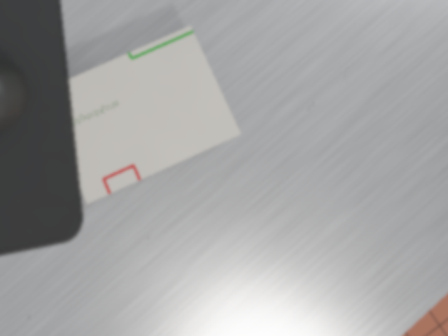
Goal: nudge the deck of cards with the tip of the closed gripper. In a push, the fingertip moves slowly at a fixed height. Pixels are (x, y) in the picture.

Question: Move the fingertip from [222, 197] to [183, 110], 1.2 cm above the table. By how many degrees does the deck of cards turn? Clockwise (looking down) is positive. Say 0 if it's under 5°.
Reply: -26
